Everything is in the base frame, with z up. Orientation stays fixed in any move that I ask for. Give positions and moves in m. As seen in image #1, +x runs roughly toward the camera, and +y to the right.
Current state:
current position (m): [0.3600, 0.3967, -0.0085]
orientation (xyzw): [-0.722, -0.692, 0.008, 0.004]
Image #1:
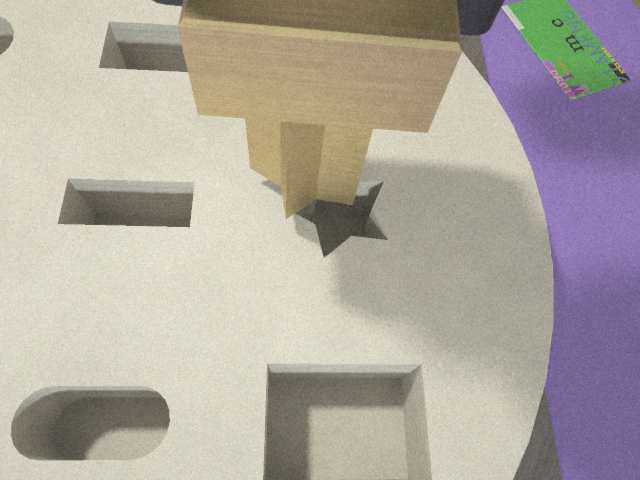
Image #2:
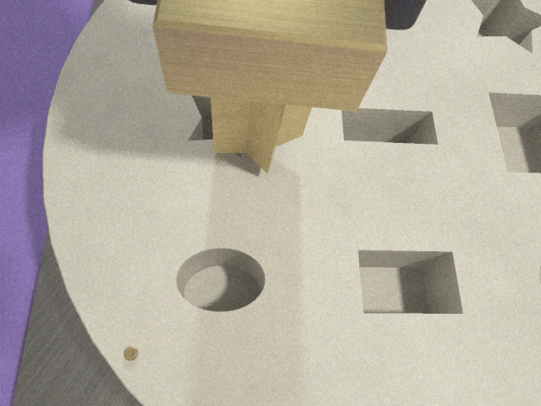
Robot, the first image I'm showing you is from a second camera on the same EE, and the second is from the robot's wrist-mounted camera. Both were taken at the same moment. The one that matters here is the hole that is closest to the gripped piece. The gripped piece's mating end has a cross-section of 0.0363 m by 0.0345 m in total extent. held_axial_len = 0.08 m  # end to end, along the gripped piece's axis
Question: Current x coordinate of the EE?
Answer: 0.3600
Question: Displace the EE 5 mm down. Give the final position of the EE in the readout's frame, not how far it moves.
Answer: [0.3600, 0.3967, -0.0135]
